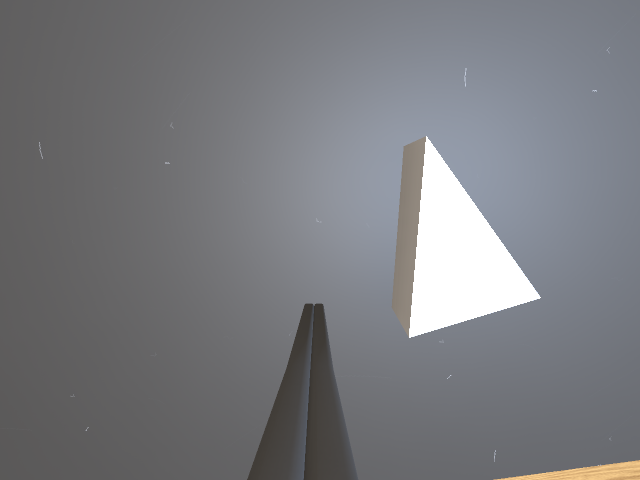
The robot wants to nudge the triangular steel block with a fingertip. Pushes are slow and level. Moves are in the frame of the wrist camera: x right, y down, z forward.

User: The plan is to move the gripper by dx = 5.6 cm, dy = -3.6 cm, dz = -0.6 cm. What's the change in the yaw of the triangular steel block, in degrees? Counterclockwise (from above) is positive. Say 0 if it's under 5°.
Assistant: -20
